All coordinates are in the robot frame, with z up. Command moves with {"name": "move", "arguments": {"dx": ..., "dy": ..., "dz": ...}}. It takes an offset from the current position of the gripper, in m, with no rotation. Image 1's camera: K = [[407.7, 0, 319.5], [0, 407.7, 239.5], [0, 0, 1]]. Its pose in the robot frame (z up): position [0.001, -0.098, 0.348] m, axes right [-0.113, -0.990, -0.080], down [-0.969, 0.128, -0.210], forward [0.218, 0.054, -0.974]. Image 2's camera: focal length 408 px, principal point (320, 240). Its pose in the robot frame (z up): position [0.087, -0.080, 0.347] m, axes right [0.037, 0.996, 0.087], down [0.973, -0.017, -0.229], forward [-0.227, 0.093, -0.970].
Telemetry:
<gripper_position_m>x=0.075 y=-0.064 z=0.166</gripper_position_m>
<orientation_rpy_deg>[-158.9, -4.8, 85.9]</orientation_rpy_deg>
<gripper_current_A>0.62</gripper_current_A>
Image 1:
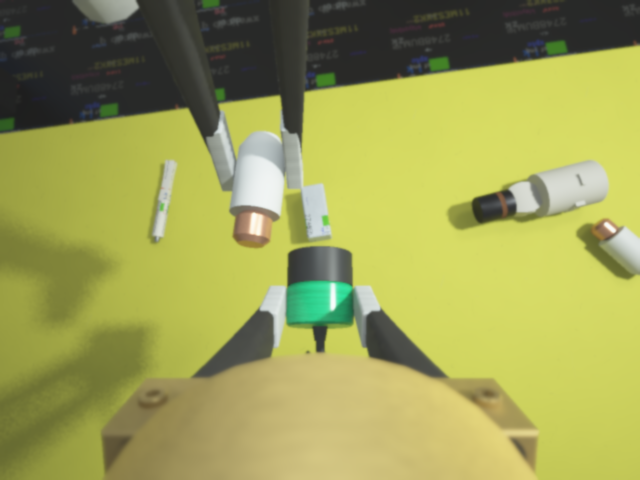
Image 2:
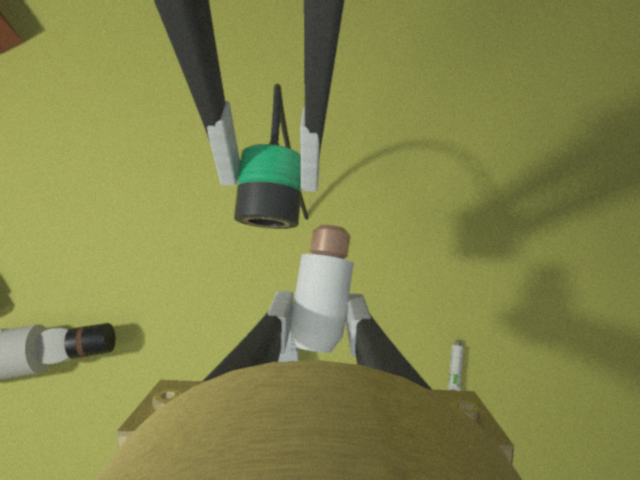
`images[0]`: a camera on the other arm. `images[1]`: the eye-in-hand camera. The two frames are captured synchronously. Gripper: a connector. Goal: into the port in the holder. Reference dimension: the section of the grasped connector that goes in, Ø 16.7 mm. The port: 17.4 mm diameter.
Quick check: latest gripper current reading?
0.62 A
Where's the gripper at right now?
x=0.075 y=-0.064 z=0.166
